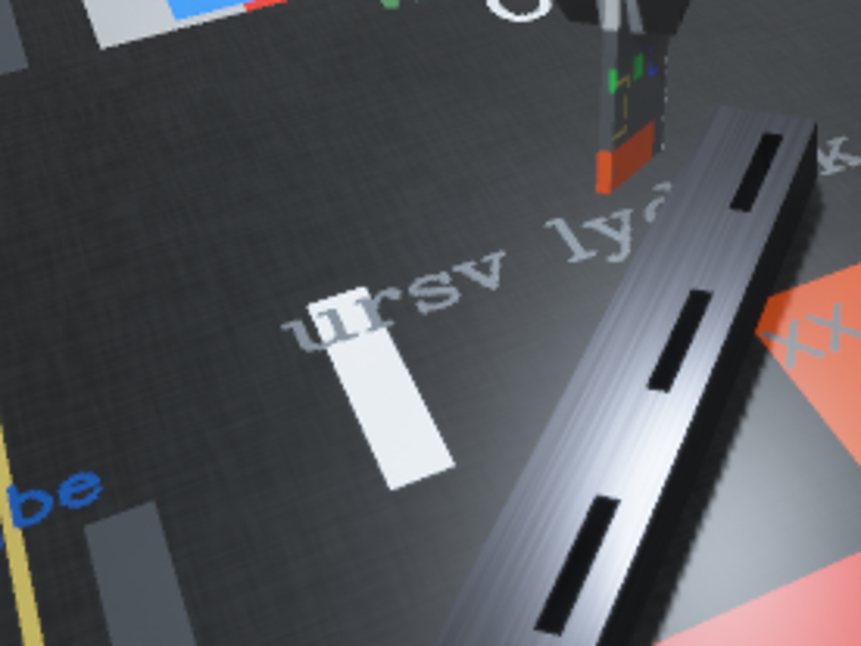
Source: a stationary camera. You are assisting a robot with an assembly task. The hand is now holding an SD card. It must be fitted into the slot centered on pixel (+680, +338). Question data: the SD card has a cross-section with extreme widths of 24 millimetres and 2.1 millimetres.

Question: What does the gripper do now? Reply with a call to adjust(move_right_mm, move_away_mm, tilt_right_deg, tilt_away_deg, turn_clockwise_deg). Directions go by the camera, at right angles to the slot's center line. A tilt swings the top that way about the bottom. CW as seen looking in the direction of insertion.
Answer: adjust(6.5, 20.1, -6, -19, 0)
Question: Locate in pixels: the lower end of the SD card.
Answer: (630, 170)
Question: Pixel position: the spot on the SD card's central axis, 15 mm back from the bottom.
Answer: (635, 73)
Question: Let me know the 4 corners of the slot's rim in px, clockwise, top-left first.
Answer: (691, 288), (714, 292), (669, 393), (644, 388)
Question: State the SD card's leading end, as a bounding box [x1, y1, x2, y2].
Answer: [596, 148, 662, 195]
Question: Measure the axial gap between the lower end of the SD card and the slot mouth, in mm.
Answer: 51.9
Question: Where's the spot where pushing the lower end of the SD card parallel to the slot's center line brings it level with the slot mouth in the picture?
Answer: (647, 425)
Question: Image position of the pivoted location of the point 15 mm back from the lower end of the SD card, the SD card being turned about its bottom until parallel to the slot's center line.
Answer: (625, 87)
